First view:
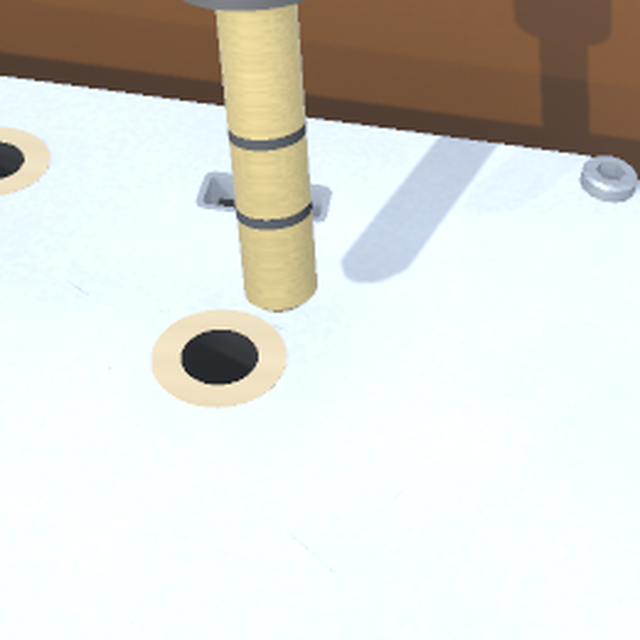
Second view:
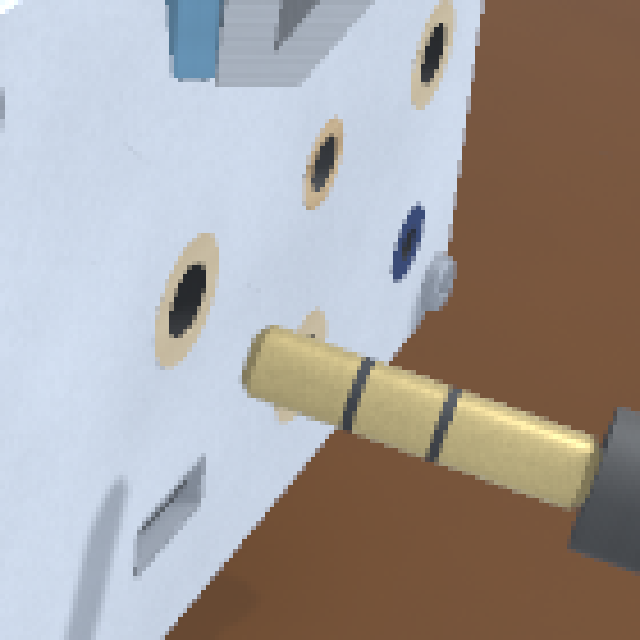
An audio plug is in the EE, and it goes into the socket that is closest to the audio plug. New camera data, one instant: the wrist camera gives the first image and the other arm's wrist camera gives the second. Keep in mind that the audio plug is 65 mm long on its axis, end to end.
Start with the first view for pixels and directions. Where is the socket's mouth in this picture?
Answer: [219, 356]
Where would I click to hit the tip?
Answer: [282, 297]
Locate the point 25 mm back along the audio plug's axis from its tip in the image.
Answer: [259, 39]
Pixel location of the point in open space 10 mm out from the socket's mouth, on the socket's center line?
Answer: [224, 275]
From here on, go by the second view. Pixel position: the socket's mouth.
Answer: [187, 300]
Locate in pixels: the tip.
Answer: [250, 356]
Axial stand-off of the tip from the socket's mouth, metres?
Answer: 0.0085 m
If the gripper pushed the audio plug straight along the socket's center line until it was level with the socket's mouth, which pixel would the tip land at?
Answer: [159, 325]
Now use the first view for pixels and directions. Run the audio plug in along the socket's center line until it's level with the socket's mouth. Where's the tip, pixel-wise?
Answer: [275, 365]
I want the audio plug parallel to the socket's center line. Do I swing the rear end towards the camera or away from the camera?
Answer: towards
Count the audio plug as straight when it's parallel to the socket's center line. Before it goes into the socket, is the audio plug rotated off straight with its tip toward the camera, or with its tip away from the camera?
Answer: It's rotated with its tip toward the camera.
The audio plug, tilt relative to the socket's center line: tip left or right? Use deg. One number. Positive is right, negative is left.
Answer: 8
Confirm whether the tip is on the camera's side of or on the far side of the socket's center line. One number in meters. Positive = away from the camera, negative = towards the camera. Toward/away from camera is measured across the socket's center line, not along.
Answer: -0.0009
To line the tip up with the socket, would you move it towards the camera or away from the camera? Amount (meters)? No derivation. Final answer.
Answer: away, 0.0009 m
